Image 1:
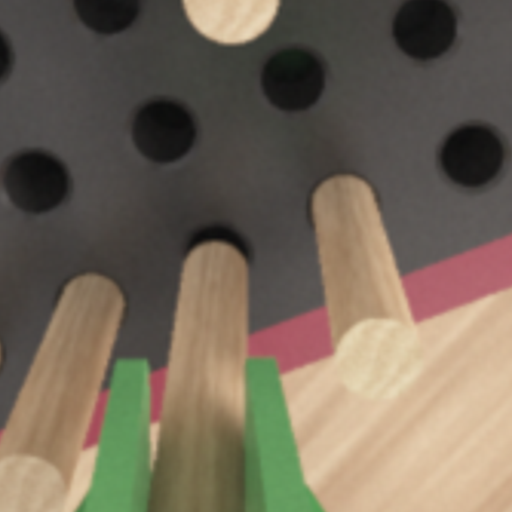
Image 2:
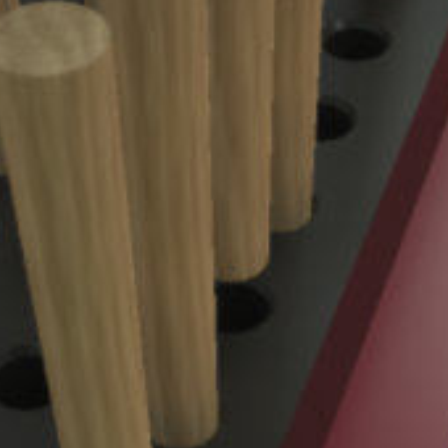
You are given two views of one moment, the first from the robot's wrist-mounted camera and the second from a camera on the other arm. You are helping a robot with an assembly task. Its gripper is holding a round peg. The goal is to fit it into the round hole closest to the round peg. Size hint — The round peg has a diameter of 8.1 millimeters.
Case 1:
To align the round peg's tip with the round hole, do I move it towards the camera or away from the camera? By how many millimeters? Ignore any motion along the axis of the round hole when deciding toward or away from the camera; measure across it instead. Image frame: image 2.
0.0 mm
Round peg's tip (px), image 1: (215, 273)
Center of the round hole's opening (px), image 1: (216, 257)
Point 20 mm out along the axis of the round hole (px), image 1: (211, 307)
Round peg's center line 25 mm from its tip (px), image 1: (209, 342)
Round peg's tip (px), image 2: (231, 256)
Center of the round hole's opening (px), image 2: (232, 302)
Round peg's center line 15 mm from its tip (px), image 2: (231, 138)
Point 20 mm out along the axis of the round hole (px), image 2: (230, 154)
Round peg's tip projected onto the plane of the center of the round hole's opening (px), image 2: (232, 302)
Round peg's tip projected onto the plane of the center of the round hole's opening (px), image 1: (216, 257)
